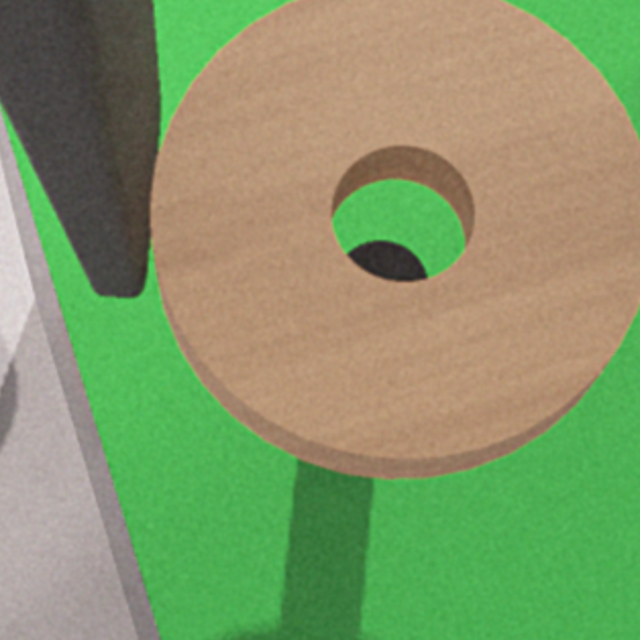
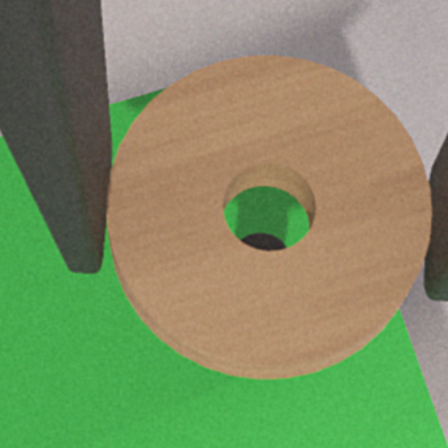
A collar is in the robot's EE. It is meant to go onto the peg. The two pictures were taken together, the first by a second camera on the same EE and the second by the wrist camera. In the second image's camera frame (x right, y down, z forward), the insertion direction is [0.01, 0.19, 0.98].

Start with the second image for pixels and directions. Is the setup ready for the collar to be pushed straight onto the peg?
Yes. It's lined up and straight, so slide it straight on.
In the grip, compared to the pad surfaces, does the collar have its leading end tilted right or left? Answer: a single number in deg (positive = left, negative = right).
0
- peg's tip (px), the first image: (382, 283)
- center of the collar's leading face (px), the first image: (395, 245)
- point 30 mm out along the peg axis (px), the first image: (425, 153)
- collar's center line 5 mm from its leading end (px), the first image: (400, 223)
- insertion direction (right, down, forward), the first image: [-0.05, 0.17, 0.98]
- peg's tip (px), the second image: (260, 260)
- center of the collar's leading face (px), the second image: (264, 227)
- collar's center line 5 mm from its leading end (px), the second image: (267, 213)
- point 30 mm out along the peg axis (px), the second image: (272, 169)
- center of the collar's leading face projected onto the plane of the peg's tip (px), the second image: (261, 257)
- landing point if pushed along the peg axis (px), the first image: (381, 287)
